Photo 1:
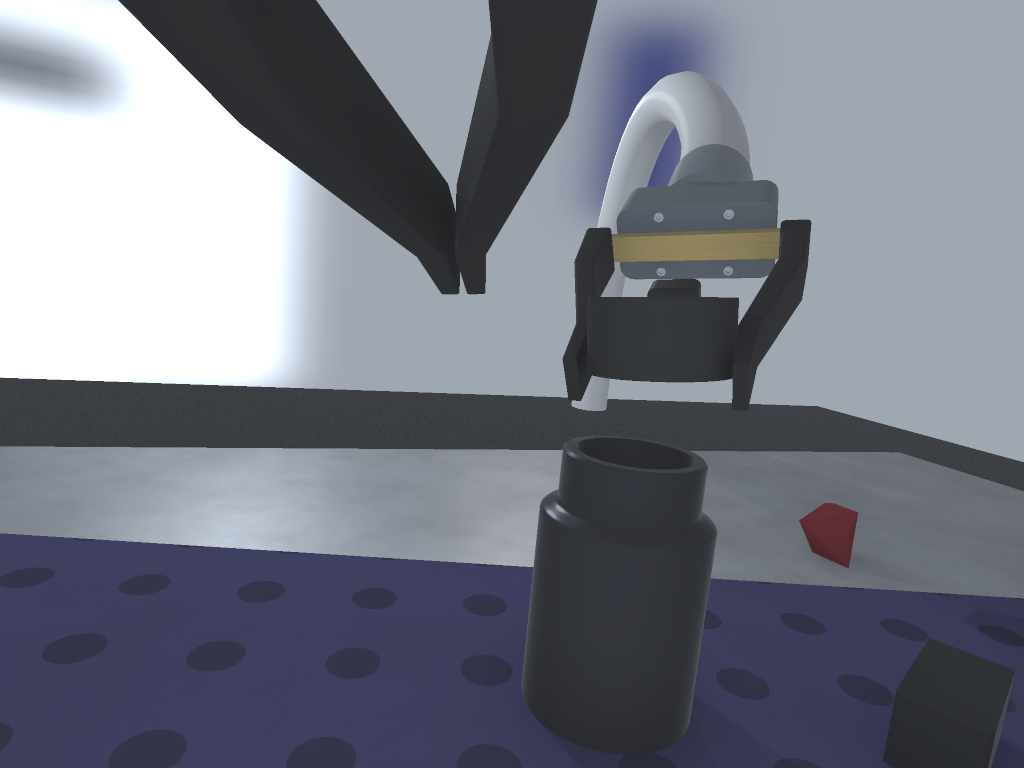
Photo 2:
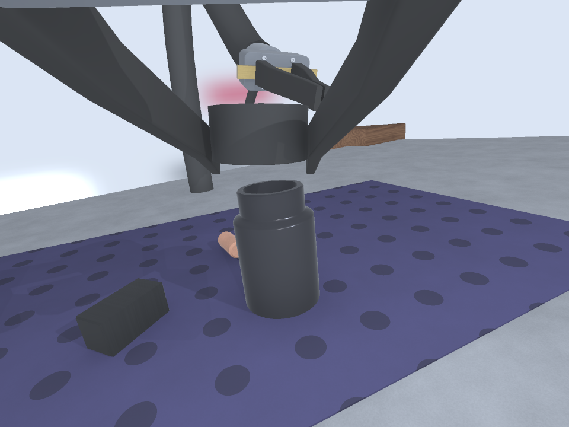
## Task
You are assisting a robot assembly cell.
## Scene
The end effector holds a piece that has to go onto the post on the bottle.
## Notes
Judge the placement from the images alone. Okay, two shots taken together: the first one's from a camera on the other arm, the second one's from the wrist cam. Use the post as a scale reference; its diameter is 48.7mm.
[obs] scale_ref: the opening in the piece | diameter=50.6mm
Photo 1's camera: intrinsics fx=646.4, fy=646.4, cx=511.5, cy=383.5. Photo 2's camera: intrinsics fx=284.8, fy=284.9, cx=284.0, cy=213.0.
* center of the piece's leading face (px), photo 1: [659, 373]
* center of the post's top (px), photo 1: [634, 452]
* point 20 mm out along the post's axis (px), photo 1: [641, 394]
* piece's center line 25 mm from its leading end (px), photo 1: [661, 307]
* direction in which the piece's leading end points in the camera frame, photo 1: [0.00, 0.99, 0.12]
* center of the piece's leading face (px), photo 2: [260, 158]
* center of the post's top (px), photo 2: [269, 186]
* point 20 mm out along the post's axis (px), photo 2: [266, 158]
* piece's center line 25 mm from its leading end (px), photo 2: [259, 113]
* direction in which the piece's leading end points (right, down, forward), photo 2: [0.01, 0.95, 0.30]
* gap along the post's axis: 24.0 mm
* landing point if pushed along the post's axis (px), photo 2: [265, 198]
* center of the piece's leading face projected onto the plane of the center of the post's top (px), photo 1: [651, 435]
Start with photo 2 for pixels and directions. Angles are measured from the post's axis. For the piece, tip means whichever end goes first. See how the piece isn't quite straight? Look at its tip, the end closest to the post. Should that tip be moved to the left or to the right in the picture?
Right
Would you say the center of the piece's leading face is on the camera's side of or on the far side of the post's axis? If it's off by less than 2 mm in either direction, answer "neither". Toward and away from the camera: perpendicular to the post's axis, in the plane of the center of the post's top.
camera's side
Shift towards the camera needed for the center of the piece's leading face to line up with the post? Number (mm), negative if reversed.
-32.4
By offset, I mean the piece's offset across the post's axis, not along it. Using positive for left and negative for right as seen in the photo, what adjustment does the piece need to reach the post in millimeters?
-3.9 mm
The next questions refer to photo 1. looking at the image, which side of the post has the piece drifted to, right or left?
right
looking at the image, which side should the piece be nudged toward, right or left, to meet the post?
left
